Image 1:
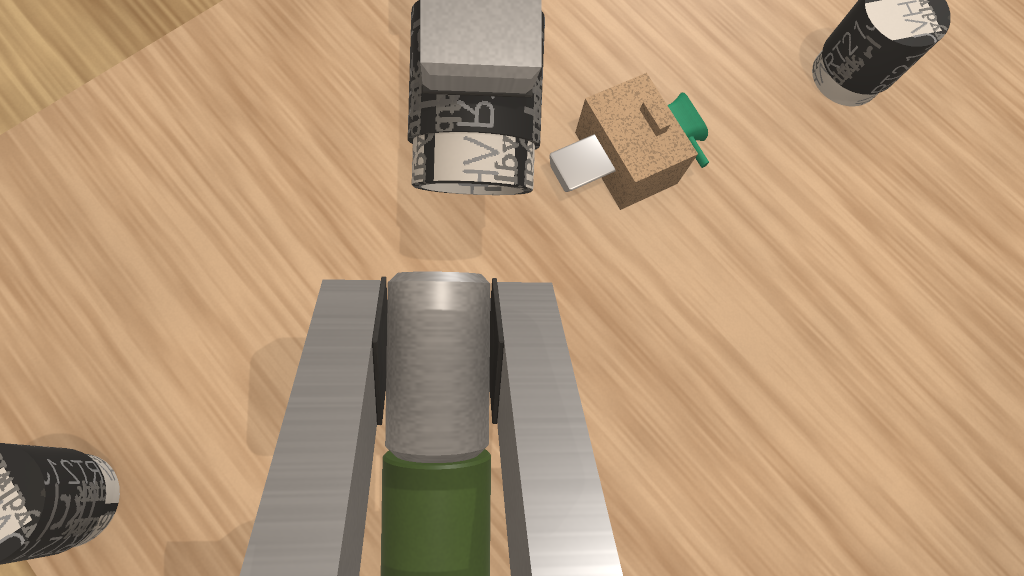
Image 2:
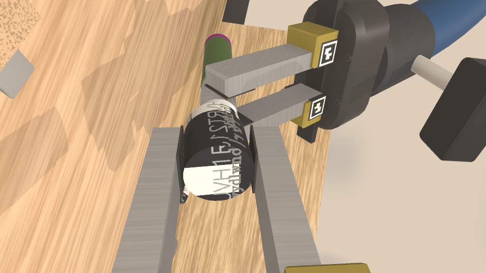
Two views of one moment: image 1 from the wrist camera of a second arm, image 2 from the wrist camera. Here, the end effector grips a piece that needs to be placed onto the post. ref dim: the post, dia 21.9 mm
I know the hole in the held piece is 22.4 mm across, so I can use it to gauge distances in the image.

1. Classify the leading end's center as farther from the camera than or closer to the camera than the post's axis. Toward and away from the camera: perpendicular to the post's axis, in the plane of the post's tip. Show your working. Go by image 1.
Image 1: leading end at (472, 189), post at (439, 273)
Image 2: leading end at (213, 125), post at (218, 117)
Let g be the gap along the axis, d the offset away from image 1's camera, and s the offset to the right in image 1
s ≈ 6.9 mm
In image 1 it looks 18.7 mm out along the axis: 1.0 g - 0.05 d = 18.7
In image 2 it looks -2.4 mm across the axis (right is positive): -1.0 d + 0.01 s = -2.4
Solving: g = 18.8 mm, d = 2.5 mm
Answer: farther
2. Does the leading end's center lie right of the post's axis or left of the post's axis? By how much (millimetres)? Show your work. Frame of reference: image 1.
Leading end at (472, 189), post at (439, 273)
Gap along the axis ≈ 18.8 mm
Pushed straight on, it lands at (471, 274)
Its miss has a component of 32.0 px right
Scale that way ≈ 4.63 px/mm
Offset = 32.0 / 4.63 = 6.9 mm
Answer: right, 6.9 mm
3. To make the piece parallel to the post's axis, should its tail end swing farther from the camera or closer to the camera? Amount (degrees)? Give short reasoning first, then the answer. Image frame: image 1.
Leading end at (472, 189)
20 mm back along its center line: (475, 97)
If it were straight, that would be at (473, 99)
The difference has a component of 2.3 px closer to the camera
At about 1.46 px/mm, that's 2.3 / 1.46 = 1.6 mm
Its tail end leans asin(1.6 / 20) = 5° that way, so its leading end points farther from the camera
Answer: farther, 5°
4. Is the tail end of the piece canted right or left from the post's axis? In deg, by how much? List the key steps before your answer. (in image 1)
Leading end at (472, 189)
20 mm back along its center line: (475, 97)
If it were straight, that would be at (473, 99)
The difference has a component of 1.9 px right
At about 4.57 px/mm, that's 1.9 / 4.57 = 0.4 mm
Its tail end leans asin(0.4 / 20) = 1° that way, so its leading end points left
Answer: right, 1°
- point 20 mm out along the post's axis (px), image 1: (440, 180)
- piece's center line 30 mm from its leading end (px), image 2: (218, 163)
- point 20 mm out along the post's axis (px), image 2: (218, 138)
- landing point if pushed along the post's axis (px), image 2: (213, 107)
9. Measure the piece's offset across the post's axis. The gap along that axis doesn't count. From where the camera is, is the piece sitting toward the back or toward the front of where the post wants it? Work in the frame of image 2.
front
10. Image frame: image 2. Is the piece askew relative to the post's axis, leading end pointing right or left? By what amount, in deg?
left, 5°
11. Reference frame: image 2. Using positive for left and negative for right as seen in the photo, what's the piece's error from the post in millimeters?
+2.5 mm
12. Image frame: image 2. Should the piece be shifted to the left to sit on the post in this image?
No
